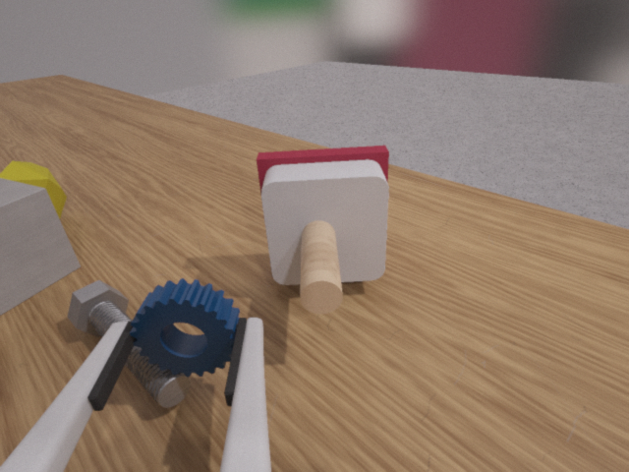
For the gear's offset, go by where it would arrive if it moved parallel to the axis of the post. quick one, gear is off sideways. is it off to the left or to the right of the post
to the left
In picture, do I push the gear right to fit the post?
Yes
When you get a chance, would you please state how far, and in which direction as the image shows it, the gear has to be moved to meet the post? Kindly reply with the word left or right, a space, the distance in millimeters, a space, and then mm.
right 39.2 mm
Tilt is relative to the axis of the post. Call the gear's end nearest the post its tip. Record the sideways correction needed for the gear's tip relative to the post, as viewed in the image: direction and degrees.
Left, 2°
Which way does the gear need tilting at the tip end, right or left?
Left
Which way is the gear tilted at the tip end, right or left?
Right
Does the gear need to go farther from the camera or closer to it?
Closer to the camera, by 13.0 mm.
